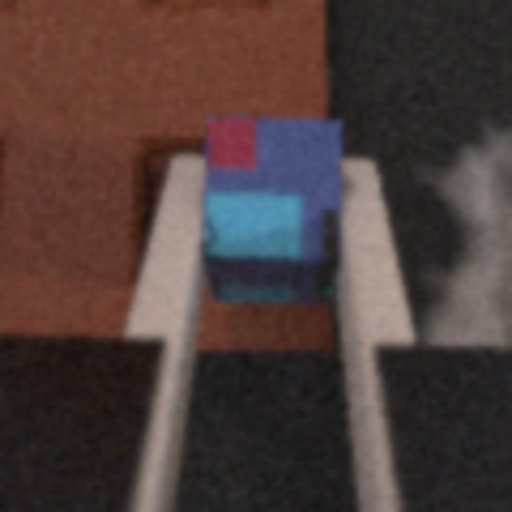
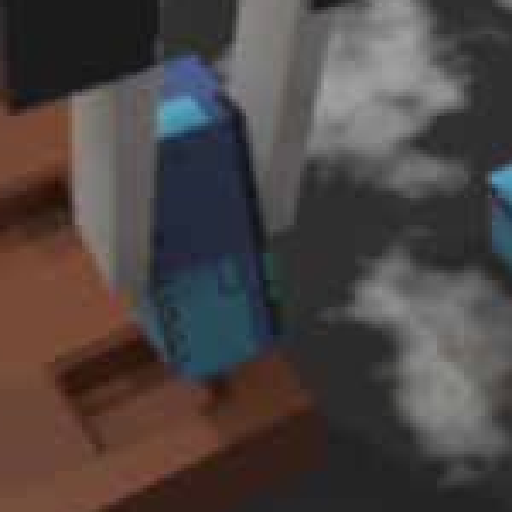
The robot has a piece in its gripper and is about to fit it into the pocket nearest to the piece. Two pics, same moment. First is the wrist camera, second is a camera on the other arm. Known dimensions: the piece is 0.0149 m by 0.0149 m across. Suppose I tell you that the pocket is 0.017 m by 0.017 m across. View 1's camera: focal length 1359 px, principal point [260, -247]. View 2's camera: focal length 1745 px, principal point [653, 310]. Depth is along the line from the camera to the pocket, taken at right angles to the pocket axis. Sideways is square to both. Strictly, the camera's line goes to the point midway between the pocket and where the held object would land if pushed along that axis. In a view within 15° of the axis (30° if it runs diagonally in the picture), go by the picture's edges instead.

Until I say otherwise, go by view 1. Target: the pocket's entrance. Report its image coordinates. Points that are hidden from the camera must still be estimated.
[201, 209]
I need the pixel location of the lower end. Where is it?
[271, 243]
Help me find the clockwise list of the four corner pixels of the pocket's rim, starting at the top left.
[142, 147], [262, 145], [262, 274], [138, 274]
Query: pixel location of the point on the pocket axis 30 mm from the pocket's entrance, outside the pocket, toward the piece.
[177, 182]
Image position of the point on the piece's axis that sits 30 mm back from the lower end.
[272, 201]
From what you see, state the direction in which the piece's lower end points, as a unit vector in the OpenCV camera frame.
[0.00, 0.48, 0.88]
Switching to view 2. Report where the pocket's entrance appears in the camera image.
[137, 377]
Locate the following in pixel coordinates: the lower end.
[212, 335]
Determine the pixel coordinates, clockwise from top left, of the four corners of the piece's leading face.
[138, 325], [239, 284], [287, 344], [183, 389]
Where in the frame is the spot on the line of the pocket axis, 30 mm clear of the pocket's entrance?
[87, 219]
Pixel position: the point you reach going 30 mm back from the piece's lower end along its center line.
[173, 157]
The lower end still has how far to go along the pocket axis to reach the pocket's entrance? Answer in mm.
6.7 mm
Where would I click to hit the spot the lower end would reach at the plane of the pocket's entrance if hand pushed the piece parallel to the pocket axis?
[221, 367]
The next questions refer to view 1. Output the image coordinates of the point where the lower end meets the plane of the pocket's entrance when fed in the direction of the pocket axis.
[274, 247]
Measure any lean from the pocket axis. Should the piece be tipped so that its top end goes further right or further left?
left
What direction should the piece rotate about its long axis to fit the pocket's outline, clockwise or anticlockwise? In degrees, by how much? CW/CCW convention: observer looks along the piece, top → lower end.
Anticlockwise, 1 degree
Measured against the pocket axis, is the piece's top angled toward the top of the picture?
Yes
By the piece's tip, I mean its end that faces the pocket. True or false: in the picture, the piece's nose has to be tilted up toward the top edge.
True
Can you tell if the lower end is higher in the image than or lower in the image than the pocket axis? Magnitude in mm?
Lower, 5.1 mm
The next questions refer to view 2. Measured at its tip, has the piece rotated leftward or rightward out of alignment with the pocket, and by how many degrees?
Leftward, 2°
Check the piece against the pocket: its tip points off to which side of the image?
Left
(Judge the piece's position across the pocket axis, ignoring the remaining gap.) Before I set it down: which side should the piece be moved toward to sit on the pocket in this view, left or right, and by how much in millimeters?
Left, 11.0 millimeters
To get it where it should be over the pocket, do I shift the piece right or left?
left
